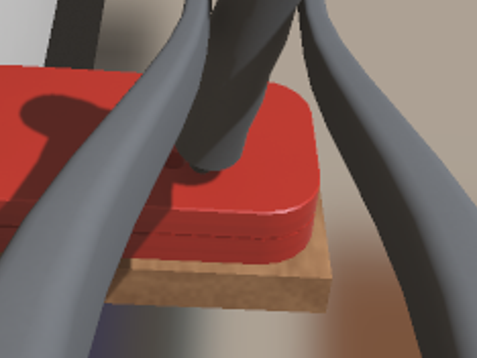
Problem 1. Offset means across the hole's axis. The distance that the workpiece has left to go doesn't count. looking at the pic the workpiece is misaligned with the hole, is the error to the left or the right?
to the right

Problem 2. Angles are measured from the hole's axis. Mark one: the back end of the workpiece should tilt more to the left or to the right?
left

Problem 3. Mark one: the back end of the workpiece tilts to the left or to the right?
right

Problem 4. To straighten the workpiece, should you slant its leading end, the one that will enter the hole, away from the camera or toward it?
toward

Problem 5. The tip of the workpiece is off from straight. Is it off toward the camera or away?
away

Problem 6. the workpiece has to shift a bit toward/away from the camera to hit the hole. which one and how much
away, 2 mm
